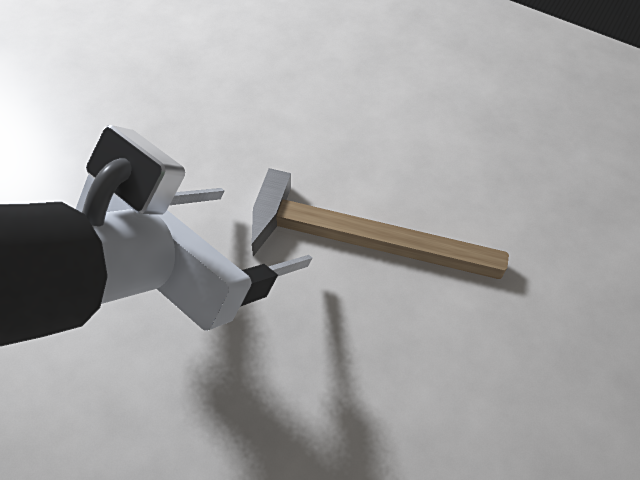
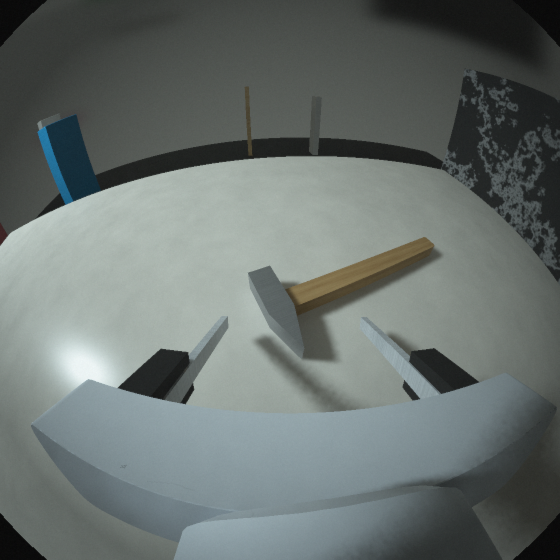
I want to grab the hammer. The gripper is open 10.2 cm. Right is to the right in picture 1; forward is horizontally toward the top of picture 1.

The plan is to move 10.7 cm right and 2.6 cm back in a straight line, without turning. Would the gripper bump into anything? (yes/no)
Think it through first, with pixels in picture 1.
Path of the gripper's tip: (263, 226) to (385, 253)
Height above the table: 2.0 cm to 2.0 cm
After 3.1 cm, a finger hits the hammer at (255, 201).
Answer: yes
